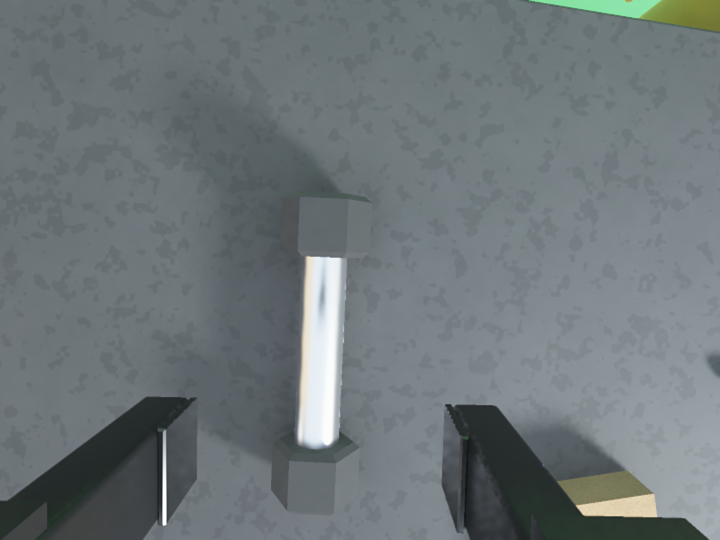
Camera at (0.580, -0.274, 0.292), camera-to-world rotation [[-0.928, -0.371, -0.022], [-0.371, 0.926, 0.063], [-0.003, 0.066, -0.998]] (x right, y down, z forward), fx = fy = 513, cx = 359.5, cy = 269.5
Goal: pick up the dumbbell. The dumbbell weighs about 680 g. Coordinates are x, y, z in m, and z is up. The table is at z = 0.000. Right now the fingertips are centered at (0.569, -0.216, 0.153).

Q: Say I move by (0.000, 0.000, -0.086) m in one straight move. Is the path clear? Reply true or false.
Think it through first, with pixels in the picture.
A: Path of the gripper's tip: (320, 441) to (335, 364)
Height above the table: 0.153 m to 0.067 m
Nothing is in the way.
Answer: true

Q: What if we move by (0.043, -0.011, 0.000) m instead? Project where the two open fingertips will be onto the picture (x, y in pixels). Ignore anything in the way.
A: (64, 343) and (312, 350)

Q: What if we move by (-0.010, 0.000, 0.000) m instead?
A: (229, 450) and (474, 456)

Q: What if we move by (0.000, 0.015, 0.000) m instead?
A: (178, 488) and (421, 494)

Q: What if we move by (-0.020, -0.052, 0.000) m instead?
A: (331, 292) and (581, 298)
